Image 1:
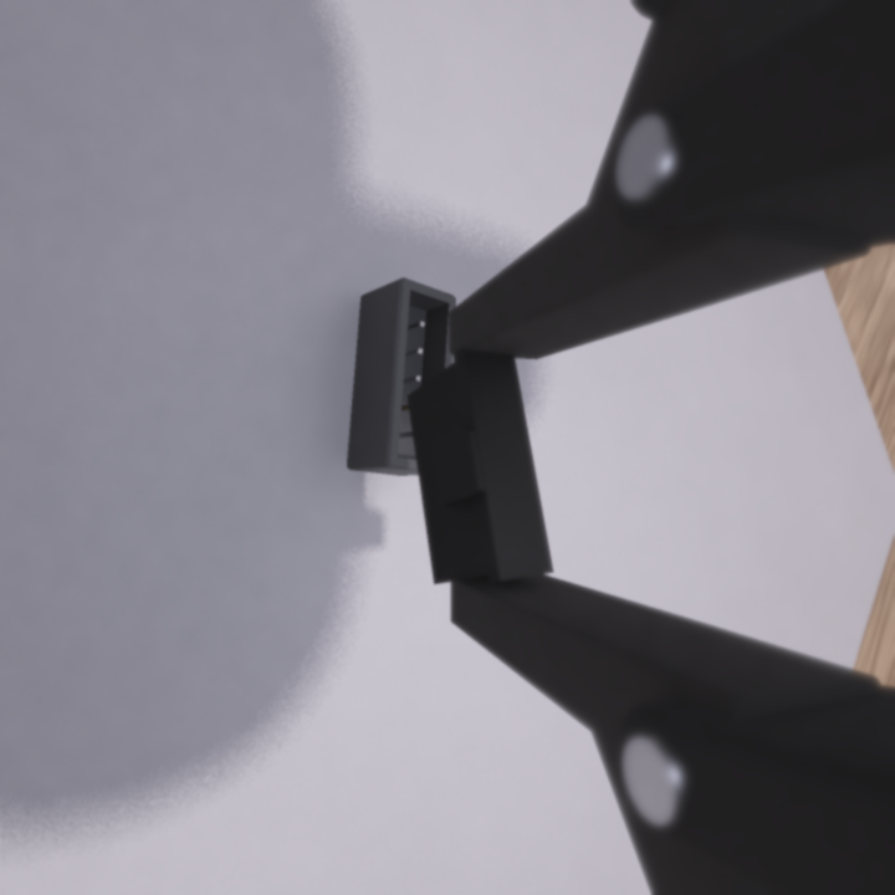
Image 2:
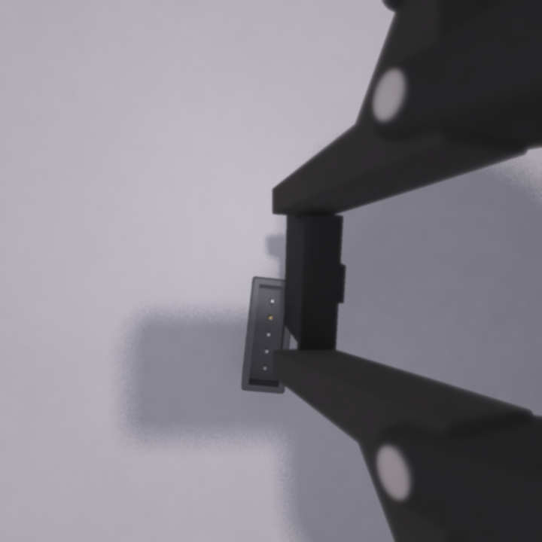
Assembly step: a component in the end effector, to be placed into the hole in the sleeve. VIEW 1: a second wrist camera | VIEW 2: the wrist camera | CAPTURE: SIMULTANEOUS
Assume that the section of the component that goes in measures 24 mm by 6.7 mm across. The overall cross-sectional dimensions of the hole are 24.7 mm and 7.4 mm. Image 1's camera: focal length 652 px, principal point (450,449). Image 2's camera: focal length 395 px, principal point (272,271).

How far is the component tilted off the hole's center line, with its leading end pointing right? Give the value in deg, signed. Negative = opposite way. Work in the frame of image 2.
-7.9
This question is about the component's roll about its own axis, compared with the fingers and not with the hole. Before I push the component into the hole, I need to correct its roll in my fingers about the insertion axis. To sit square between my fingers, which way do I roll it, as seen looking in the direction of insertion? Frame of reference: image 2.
Clockwise
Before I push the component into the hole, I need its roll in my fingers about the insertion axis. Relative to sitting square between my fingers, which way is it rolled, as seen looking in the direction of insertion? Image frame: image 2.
Counterclockwise
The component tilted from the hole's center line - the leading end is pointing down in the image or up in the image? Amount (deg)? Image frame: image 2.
up, 11.9°
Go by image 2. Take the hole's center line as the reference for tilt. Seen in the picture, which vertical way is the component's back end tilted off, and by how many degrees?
Down, 11.9°
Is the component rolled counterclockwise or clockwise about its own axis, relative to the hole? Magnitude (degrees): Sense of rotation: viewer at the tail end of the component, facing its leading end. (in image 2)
counterclockwise, 6.9°
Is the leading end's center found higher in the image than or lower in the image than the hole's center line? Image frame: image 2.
higher
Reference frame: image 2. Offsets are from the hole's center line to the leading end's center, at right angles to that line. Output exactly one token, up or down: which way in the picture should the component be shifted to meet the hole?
down
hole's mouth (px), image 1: (424,377)
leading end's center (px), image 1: (441,486)
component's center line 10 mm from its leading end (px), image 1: (485,468)
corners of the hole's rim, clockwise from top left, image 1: (410,289), (449,303), (438,463), (397,457)
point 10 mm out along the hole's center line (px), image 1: (469,367)
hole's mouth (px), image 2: (268,335)
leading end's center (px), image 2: (299,269)
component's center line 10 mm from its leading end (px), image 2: (313,280)
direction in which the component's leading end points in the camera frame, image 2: [-0.20, -0.21, 0.96]
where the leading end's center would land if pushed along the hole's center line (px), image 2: (293,270)
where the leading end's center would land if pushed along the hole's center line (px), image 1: (392,487)
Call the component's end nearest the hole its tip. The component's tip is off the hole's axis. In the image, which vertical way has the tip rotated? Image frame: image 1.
Down
